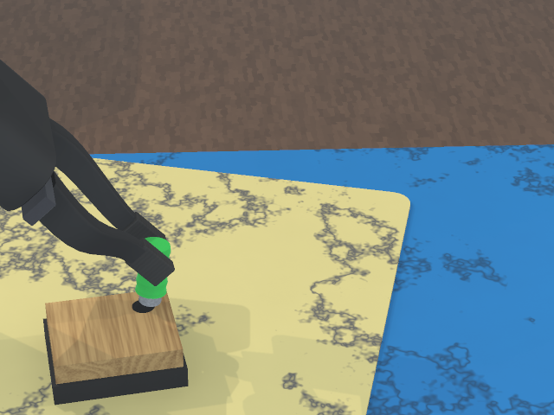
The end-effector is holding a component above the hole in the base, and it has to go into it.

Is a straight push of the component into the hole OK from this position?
Not yet. Swing the component's back end 7° left and 3° toward the camera, pivoting on its tip. Shift the component 3.2 mm left. Then push it straight in.
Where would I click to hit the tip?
(149, 300)
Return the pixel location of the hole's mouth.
(143, 306)
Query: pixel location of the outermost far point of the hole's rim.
(143, 299)
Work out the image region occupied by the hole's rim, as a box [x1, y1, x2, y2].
[131, 299, 154, 313]
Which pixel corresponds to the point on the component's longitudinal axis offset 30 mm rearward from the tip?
(155, 247)
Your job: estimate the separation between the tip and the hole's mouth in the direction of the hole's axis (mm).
2.6 mm
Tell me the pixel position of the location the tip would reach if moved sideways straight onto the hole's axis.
(143, 301)
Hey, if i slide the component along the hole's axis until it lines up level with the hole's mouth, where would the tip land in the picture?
(150, 305)
